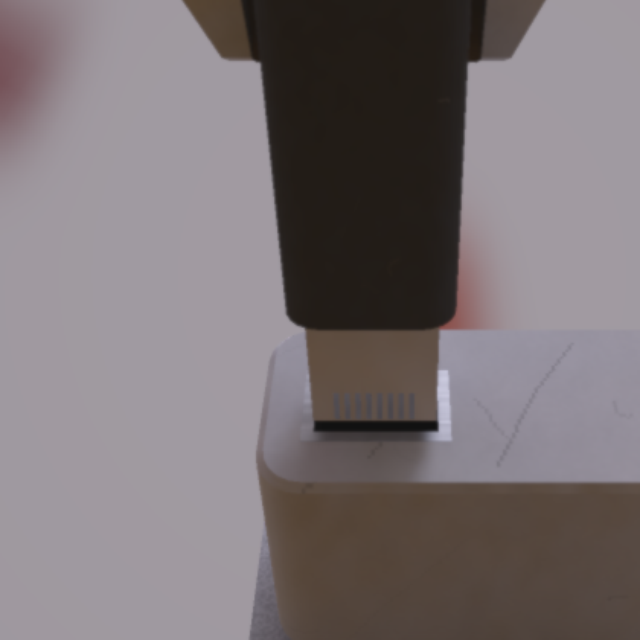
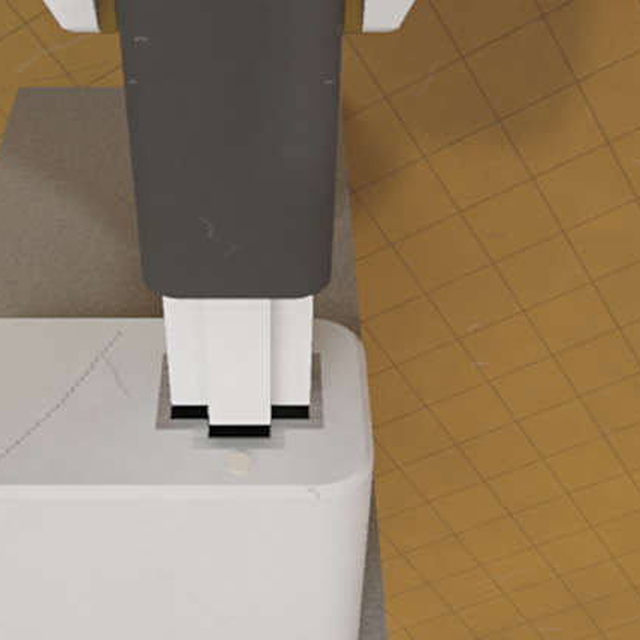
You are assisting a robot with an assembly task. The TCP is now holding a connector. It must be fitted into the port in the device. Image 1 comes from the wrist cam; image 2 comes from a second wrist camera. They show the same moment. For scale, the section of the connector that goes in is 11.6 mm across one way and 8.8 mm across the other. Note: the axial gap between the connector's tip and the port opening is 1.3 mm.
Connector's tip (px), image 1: [375, 396]
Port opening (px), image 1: [376, 405]
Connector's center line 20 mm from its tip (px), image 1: [371, 232]
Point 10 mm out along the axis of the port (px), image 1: [374, 330]
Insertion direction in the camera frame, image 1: [0.00, 0.76, 0.65]
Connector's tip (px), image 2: [241, 378]
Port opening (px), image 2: [240, 390]
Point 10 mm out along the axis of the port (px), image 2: [238, 304]
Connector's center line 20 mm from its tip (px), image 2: [237, 191]
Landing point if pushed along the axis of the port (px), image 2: [241, 389]
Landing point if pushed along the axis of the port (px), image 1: [375, 405]

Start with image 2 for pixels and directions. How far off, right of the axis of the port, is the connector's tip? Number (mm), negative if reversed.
0.1
